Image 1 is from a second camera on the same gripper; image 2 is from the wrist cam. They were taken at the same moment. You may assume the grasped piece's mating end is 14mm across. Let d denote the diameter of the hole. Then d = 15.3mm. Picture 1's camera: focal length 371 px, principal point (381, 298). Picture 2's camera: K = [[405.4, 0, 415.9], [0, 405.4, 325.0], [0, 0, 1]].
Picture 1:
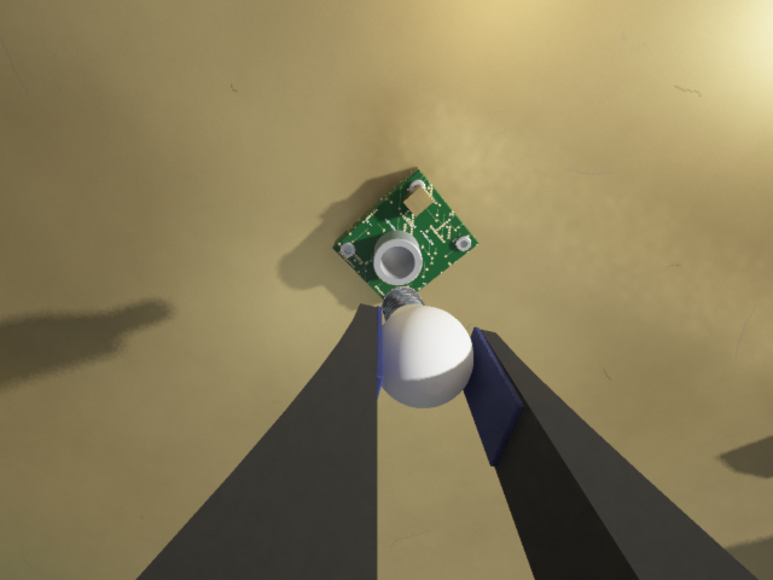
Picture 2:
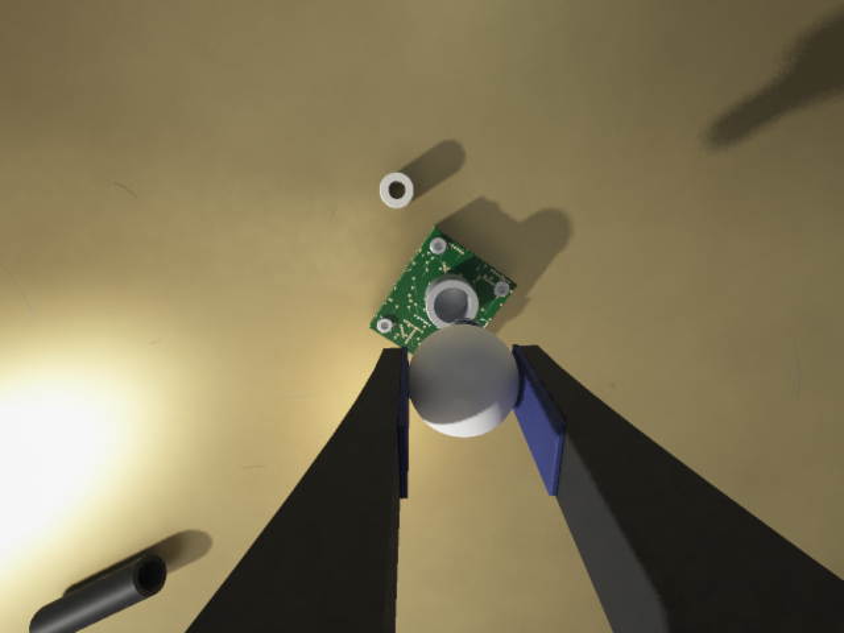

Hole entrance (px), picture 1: (397, 263)
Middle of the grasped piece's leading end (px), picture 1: (401, 304)
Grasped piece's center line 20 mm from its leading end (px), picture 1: (413, 335)
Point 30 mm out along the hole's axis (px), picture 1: (400, 290)
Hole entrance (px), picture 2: (452, 305)
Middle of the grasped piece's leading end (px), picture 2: (464, 338)
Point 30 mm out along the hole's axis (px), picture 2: (460, 327)
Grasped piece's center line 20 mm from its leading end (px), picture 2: (463, 363)
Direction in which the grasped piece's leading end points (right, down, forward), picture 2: [0.13, -0.29, 0.95]
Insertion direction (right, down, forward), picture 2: [-0.01, -0.29, 0.96]
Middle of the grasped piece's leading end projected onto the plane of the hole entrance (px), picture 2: (452, 306)
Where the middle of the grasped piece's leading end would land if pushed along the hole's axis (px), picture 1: (398, 262)
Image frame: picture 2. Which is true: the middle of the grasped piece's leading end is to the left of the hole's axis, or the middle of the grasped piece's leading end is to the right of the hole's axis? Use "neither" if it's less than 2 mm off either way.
neither
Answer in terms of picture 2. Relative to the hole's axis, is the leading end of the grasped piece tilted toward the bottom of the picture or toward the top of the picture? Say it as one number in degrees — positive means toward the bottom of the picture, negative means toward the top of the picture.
-1
